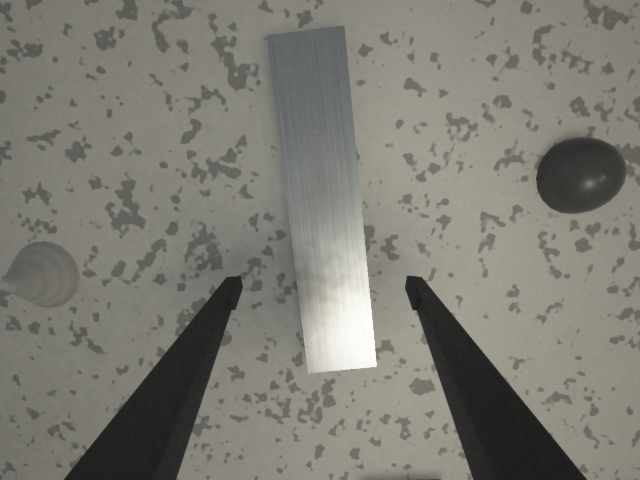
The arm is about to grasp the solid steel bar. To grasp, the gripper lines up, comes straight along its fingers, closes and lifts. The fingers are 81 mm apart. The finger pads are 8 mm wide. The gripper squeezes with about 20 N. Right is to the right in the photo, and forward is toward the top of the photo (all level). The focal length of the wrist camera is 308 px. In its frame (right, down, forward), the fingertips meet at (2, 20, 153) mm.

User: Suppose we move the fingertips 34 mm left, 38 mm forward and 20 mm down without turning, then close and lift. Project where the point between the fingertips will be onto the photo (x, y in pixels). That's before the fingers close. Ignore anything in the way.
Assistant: (260, 204)

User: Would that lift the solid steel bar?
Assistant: No.

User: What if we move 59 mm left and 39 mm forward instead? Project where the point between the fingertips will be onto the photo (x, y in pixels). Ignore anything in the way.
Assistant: (200, 202)

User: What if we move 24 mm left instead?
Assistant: (276, 281)
